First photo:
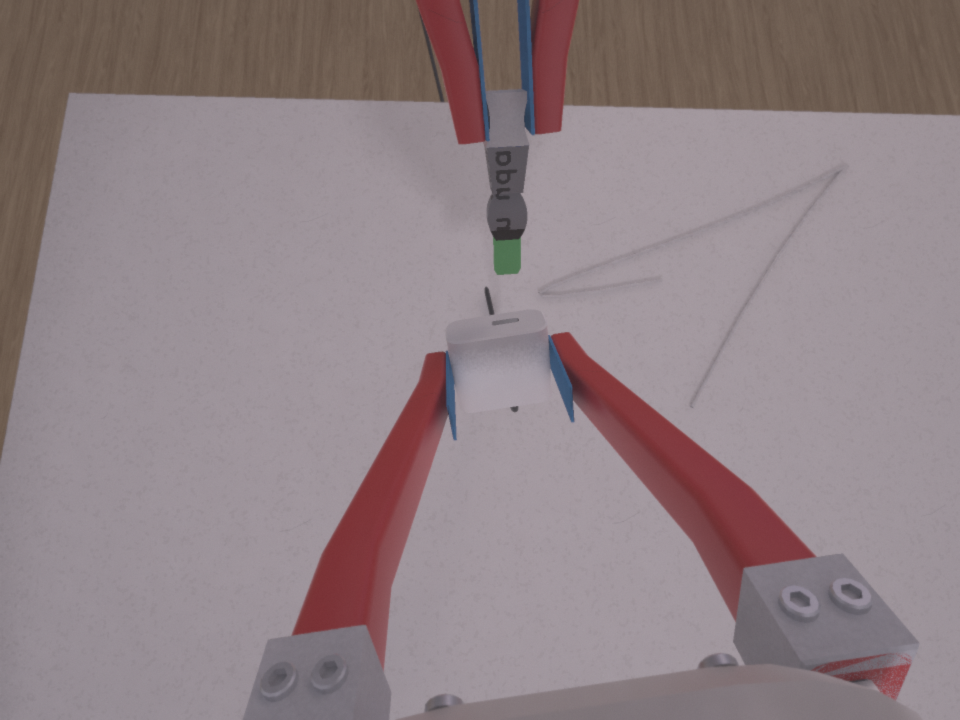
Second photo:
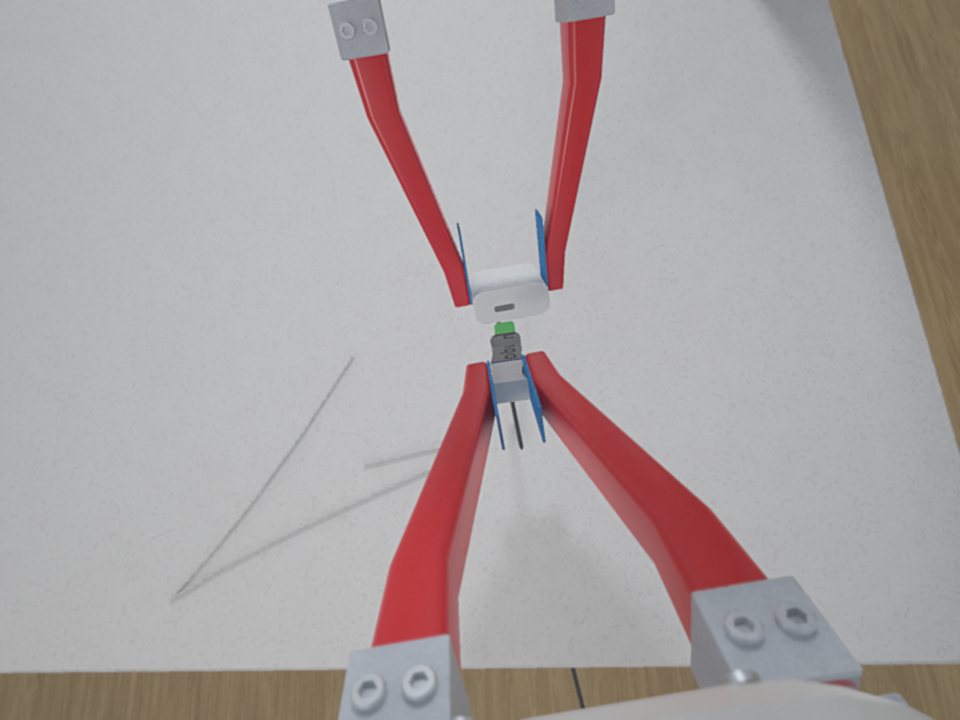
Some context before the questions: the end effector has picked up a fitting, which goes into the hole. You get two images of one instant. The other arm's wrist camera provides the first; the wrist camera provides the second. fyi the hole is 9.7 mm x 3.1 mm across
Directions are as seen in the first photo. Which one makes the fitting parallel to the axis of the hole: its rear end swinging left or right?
left

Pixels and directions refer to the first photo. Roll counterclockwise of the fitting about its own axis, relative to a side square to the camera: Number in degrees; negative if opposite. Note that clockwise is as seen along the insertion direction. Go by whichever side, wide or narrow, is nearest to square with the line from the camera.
7.5
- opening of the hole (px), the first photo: (505, 321)
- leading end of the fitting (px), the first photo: (507, 273)
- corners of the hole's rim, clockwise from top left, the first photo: (490, 321), (518, 317), (519, 321), (491, 325)
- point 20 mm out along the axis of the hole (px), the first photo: (498, 268)
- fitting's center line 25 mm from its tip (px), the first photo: (506, 196)
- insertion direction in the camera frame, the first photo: [0.13, 0.83, 0.55]
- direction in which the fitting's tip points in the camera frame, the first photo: [0.04, 0.85, 0.52]
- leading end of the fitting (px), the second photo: (504, 323)
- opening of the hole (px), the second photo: (504, 307)
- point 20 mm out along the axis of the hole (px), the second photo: (511, 325)
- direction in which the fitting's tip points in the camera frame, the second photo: [0.00, -0.49, 0.87]
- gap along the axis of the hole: 17.9 mm
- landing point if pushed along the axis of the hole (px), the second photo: (498, 308)
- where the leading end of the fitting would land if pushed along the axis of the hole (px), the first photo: (512, 320)

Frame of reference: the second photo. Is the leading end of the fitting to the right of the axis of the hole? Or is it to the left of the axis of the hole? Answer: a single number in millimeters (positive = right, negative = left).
-2.6

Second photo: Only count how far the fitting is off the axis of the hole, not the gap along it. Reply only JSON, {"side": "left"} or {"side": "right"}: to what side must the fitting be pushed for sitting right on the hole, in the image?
{"side": "right"}
